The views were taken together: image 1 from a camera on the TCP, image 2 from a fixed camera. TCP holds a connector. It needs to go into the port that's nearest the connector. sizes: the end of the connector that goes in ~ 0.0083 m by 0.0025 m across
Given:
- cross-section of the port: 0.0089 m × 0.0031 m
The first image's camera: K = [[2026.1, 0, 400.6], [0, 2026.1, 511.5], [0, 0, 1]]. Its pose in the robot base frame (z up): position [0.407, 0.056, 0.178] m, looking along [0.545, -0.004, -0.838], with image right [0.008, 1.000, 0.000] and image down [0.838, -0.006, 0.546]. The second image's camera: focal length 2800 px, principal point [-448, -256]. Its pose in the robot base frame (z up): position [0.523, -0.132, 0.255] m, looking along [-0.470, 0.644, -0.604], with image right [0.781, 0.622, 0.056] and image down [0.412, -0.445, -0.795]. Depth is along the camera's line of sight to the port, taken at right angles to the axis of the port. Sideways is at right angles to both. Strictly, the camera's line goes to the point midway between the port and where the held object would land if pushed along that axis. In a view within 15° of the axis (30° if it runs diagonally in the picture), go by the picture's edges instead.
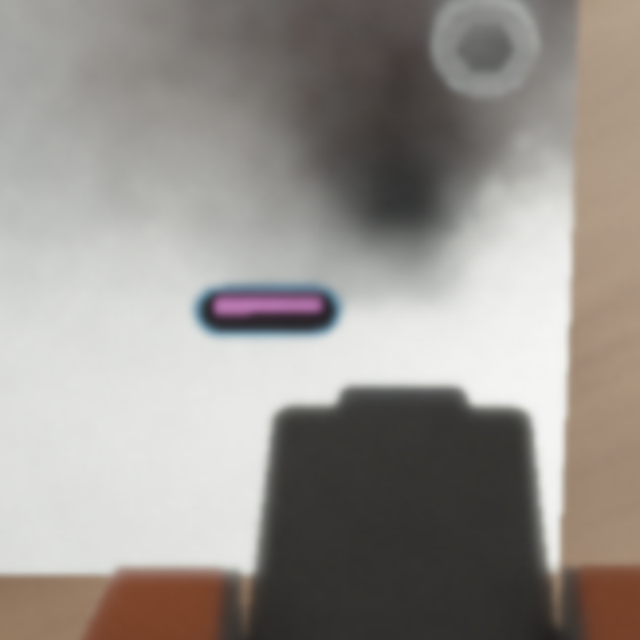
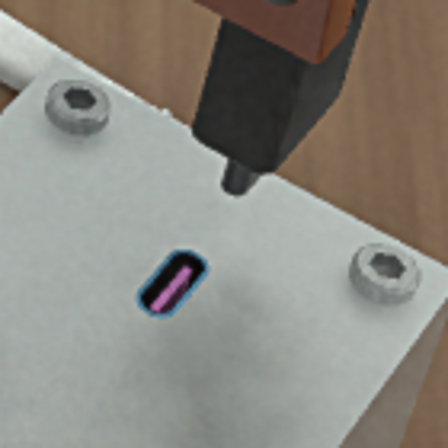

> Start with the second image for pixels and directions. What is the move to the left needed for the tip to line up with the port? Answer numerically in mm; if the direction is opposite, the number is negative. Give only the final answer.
4
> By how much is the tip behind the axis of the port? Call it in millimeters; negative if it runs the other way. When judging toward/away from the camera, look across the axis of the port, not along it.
8
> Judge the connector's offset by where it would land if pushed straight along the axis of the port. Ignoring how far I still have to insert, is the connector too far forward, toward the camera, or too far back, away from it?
It's too far back.
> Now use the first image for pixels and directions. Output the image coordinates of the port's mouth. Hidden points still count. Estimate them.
[267, 311]
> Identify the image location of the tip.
[403, 399]
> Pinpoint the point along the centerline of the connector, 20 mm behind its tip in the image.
[401, 591]
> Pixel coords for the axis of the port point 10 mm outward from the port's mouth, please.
[258, 389]
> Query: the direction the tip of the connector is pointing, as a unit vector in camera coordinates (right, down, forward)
[0.00, -0.55, 0.84]
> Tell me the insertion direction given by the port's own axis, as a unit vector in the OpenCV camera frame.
[0.00, -0.55, 0.84]
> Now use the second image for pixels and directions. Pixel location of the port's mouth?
[172, 283]
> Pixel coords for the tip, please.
[249, 171]
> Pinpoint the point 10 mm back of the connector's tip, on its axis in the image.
[271, 92]
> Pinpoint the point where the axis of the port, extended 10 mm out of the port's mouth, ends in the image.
[193, 207]
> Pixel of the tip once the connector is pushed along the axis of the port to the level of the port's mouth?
[229, 238]
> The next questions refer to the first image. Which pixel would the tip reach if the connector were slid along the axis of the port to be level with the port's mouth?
[403, 329]
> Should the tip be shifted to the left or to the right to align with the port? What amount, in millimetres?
left, 9 mm
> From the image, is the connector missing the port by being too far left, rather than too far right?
No
